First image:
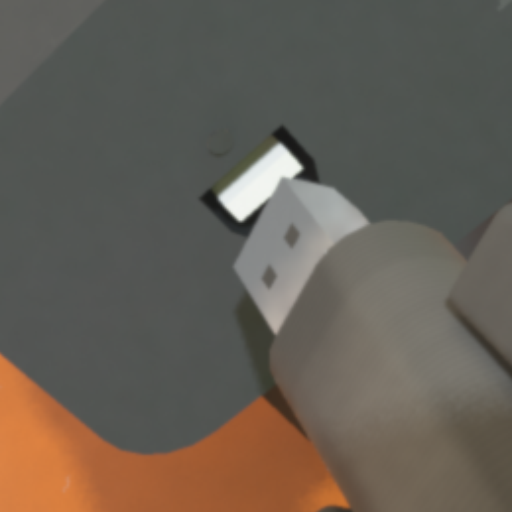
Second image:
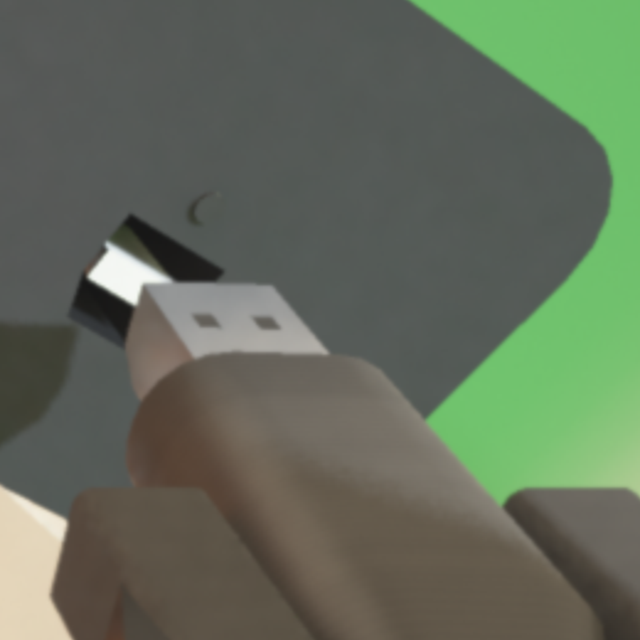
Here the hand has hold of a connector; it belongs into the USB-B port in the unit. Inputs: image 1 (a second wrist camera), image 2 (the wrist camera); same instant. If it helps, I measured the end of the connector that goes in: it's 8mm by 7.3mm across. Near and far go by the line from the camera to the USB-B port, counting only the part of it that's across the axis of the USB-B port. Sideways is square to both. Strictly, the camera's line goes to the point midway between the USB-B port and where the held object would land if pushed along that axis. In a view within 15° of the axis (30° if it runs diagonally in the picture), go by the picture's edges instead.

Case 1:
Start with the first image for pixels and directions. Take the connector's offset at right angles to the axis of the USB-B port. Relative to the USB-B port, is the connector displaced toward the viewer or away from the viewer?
Toward the viewer

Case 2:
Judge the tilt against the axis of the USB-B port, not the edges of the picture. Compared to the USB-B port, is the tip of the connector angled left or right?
Right.

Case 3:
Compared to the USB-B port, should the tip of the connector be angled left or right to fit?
Left.

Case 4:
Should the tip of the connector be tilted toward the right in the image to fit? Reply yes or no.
no

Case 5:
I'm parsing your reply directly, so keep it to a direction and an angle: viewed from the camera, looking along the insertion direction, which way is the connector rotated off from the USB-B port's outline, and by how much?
counterclockwise 28°

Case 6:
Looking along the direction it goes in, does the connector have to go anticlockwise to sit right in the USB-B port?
No
